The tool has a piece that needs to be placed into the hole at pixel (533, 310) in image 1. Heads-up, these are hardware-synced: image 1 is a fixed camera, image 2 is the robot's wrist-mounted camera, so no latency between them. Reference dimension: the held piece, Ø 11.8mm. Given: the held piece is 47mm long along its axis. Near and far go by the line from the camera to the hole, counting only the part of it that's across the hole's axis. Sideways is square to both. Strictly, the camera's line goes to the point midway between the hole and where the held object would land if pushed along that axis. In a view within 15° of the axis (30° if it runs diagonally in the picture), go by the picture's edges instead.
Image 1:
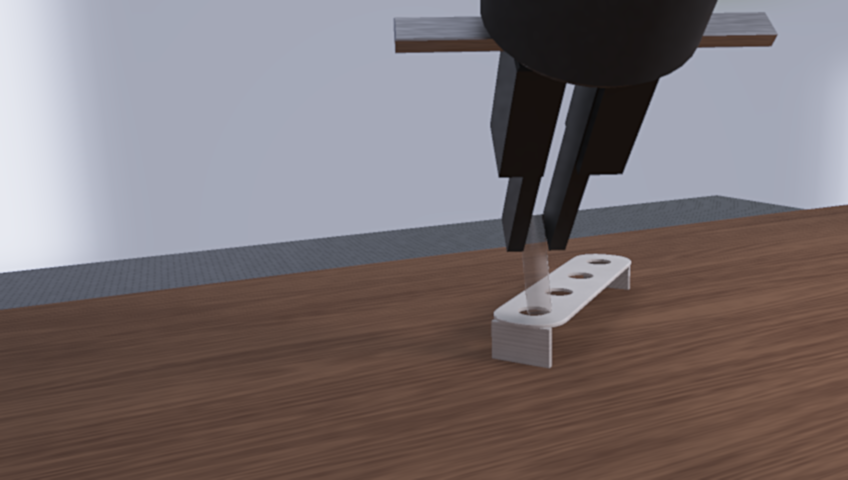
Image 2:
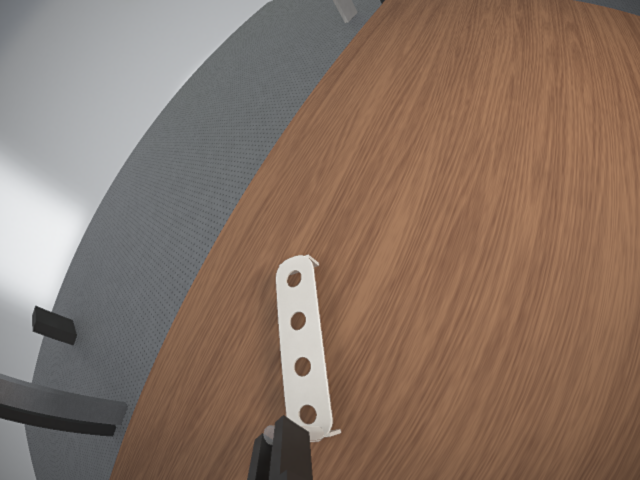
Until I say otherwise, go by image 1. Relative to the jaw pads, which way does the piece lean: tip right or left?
right
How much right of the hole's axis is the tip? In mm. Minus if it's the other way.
3.1
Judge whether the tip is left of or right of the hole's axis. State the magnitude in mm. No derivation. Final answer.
3.1 mm right
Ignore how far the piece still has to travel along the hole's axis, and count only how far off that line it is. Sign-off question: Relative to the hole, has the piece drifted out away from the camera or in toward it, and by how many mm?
In toward the camera, 17.0 mm
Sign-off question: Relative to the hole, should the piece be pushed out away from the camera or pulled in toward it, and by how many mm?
Out away from the camera, 17.0 mm
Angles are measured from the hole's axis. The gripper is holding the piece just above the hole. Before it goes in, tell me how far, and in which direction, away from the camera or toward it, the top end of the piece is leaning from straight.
8 degrees, away from the camera
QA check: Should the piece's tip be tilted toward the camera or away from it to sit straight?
The tip should be tilted 8° away from the camera.
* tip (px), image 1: x=539, y=312
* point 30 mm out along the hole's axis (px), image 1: x=533, y=253
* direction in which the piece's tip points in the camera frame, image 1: [0.09, 0.99, 0.04]
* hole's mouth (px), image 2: x=307, y=414
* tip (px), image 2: x=317, y=433
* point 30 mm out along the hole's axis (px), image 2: x=284, y=417
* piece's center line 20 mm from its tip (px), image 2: x=299, y=434
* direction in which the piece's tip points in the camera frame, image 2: [0.57, 0.46, 0.68]
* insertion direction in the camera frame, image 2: [0.45, 0.43, 0.78]
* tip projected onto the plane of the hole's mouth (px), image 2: x=320, y=432
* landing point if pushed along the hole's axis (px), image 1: x=539, y=322
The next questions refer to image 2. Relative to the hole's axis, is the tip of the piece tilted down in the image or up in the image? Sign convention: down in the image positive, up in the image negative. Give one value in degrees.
7
